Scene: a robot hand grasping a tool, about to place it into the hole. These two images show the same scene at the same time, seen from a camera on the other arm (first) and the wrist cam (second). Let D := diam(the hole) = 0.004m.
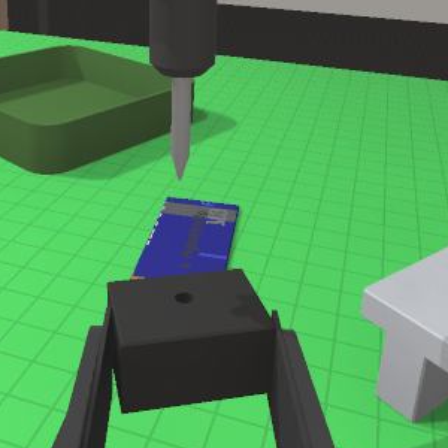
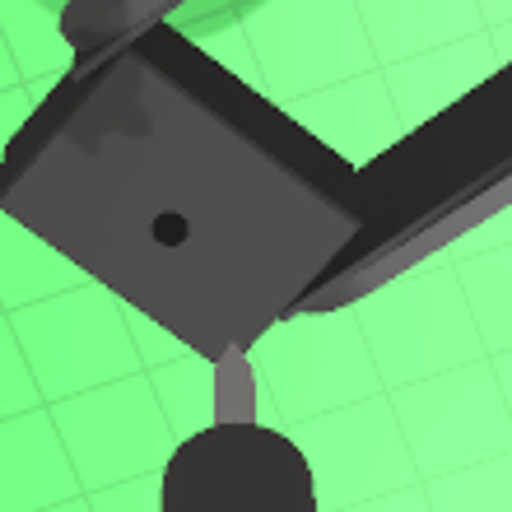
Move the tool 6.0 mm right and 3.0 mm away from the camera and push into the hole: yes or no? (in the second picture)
No. That move goes the wrong way. Move the tool 6.0 mm left and 3.0 mm away from the camera. Then slide it straight in.
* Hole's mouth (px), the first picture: [183, 297]
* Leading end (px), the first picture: [179, 180]
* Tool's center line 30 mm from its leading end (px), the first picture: [182, 23]
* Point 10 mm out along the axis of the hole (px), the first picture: [184, 256]
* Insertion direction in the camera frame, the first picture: [-0.01, 0.96, 0.29]
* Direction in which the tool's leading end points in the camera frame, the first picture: [-0.01, 0.96, 0.29]
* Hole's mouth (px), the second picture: [170, 229]
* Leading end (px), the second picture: [233, 344]
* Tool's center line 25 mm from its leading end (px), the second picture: [238, 503]
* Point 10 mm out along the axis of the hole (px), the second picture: [168, 272]
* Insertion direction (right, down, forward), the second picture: [0.03, -0.30, 0.95]
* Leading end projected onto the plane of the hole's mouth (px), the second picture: [228, 203]
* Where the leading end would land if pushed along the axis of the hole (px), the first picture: [177, 316]
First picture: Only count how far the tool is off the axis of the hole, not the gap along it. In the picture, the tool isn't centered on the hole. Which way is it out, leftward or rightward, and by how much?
Leftward, 1.3 mm
